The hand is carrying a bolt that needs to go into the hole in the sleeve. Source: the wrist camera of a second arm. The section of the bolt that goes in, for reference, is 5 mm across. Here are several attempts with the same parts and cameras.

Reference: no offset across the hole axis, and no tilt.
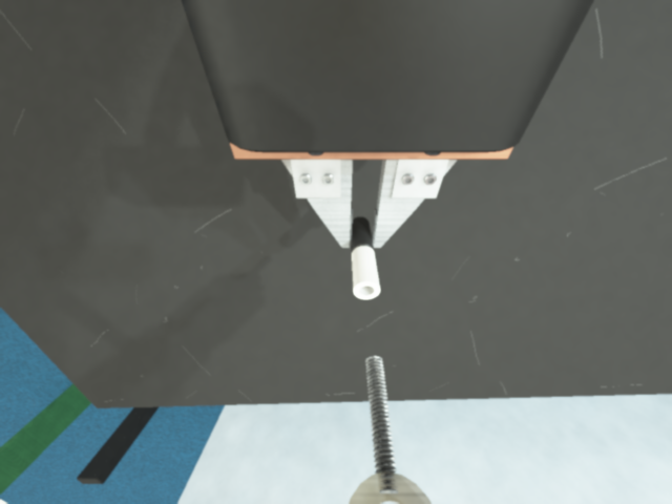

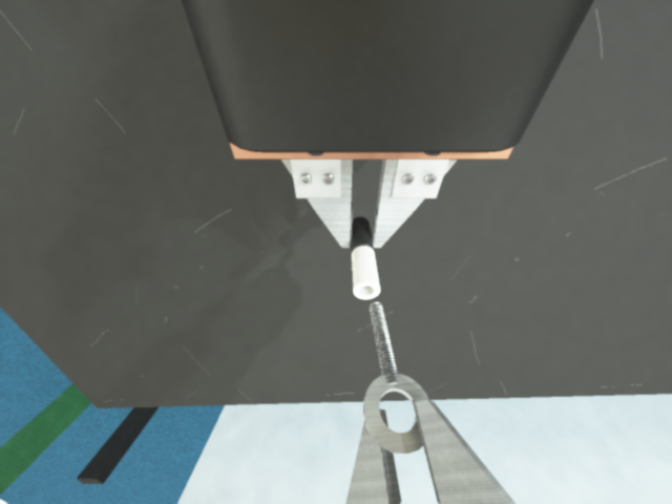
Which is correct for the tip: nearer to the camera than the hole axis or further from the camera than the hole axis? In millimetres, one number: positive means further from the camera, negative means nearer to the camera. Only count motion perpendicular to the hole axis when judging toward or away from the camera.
6

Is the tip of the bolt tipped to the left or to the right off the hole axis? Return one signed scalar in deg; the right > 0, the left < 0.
-4

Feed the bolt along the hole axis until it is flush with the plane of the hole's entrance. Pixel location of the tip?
(374, 299)

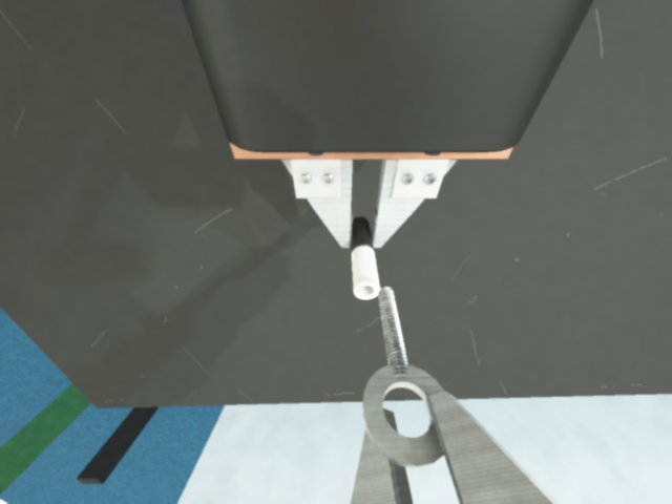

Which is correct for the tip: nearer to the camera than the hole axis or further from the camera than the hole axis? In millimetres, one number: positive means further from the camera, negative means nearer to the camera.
-7

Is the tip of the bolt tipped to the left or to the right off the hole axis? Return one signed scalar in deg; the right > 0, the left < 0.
0

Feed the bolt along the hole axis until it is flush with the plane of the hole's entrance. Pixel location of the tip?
(382, 275)

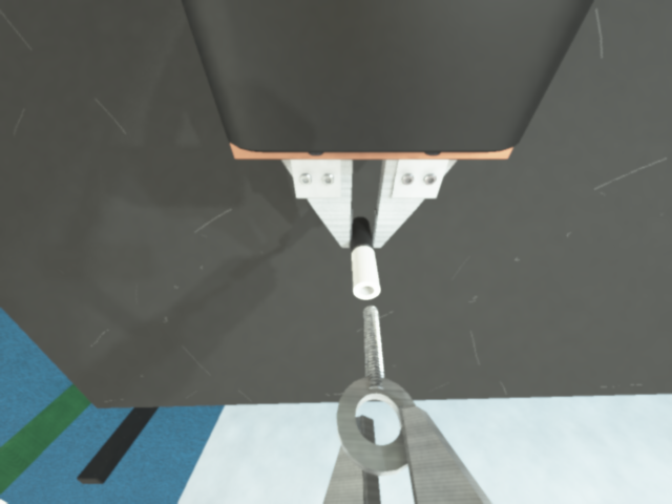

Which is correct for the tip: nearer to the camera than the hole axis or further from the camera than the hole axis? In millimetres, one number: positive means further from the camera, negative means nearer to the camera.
1

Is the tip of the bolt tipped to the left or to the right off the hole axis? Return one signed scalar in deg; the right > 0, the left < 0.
2

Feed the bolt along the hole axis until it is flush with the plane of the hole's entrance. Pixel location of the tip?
(368, 292)

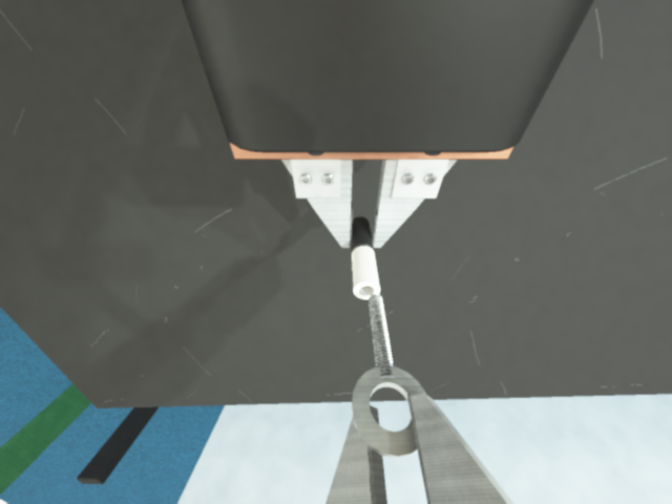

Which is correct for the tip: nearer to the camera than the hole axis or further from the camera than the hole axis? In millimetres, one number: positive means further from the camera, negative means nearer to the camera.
-1

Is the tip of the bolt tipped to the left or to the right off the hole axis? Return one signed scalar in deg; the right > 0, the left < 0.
0

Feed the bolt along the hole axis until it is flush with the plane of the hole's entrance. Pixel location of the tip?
(373, 287)

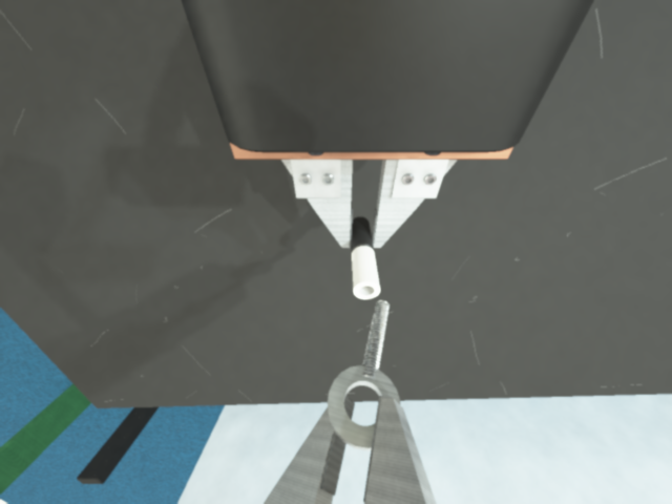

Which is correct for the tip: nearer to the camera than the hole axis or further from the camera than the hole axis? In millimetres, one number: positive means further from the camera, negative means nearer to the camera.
4

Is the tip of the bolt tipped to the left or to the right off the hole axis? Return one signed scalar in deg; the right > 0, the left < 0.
16

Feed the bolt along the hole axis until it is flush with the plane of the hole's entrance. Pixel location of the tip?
(381, 296)
